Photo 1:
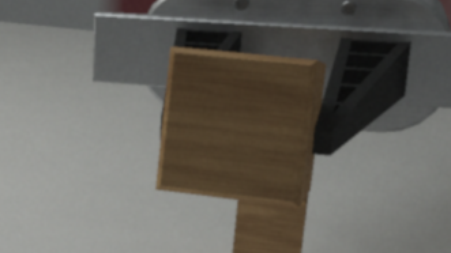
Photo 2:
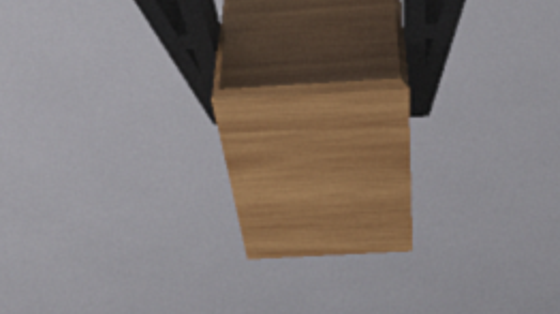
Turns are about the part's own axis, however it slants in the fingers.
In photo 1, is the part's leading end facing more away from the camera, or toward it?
Toward
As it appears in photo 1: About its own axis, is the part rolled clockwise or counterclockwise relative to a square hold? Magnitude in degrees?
1.5 degrees clockwise
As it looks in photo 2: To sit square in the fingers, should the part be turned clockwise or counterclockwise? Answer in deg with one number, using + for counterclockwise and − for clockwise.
-1.5
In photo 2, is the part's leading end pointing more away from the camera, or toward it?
Away
